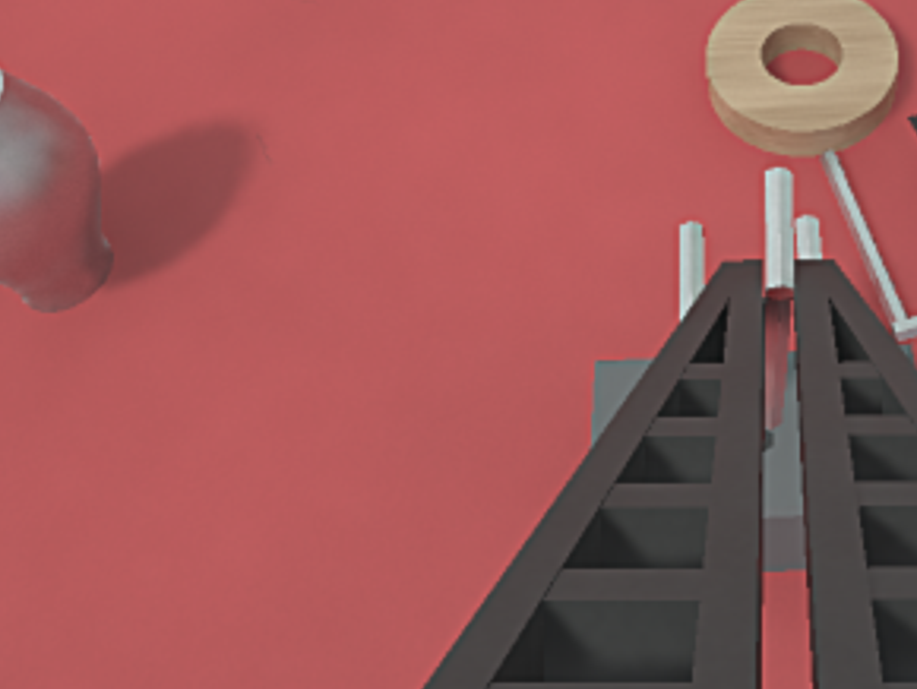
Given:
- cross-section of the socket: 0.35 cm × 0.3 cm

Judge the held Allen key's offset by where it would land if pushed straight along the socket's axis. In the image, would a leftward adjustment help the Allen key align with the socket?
Yes
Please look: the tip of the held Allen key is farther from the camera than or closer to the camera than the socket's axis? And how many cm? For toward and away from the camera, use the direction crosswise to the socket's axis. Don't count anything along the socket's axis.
Closer, 0.41 cm
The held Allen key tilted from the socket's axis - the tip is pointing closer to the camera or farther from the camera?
Farther
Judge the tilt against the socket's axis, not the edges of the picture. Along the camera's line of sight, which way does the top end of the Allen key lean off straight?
Toward the camera
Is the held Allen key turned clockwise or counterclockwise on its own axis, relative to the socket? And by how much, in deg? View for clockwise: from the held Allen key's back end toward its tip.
Can't tell exactly from this view: somewhere between 19.0° clockwise and 12.0° counterclockwise. I'd look again from closer, or from another side.
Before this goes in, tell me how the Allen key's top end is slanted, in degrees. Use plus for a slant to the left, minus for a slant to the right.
-2.8°
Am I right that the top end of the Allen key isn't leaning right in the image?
No
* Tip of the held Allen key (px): (770, 417)
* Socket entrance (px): (761, 438)
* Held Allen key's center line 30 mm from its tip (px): (779, 295)
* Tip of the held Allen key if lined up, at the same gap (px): (758, 384)
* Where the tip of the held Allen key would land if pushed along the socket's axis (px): (773, 470)
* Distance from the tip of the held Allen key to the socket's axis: 0.43 cm
